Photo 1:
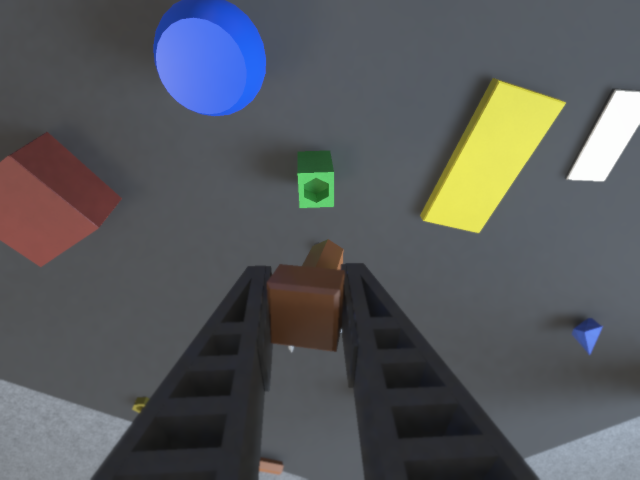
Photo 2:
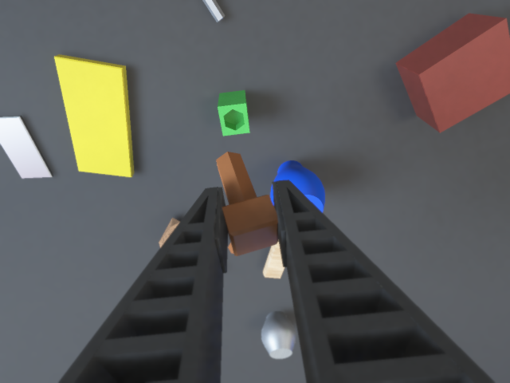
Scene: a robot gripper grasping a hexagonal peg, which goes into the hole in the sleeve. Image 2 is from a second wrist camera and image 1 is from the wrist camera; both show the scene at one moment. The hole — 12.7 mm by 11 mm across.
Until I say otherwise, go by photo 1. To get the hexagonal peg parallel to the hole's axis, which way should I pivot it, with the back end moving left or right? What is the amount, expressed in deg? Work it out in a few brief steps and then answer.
Tip at (327, 255)
30 mm back along its center line: (309, 299)
If it were straight, that would be at (334, 326)
The difference has a component of 22.2 px left
At about 3.78 px/mm, that's 22.2 / 3.78 = 5.9 mm
Its back end leans asin(5.9 / 30) = 11° that way, so its tip points right
Final answer: 11° right
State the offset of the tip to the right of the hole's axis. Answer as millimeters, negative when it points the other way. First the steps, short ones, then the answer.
Tip at (327, 255), hole at (316, 190)
Gap along the axis ≈ 45.2 mm
Pushed straight in, it lands at (320, 190)
Its miss has a component of 4.4 px right
Scale that way ≈ 2.28 px/mm
Offset = 4.4 / 2.28 = 1.9 mm
Final answer: 1.9
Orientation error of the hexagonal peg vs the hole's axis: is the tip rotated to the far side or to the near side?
far side
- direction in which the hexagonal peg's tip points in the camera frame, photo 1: [0.17, -0.34, 0.92]
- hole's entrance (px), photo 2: (234, 120)
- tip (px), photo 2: (229, 161)
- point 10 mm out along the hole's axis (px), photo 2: (234, 127)
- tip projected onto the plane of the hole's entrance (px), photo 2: (230, 120)
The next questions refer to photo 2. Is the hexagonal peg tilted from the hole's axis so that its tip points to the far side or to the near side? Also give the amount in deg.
14° to the near side
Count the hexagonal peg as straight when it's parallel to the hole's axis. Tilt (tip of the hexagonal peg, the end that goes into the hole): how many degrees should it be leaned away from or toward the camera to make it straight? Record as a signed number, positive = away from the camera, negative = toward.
14°
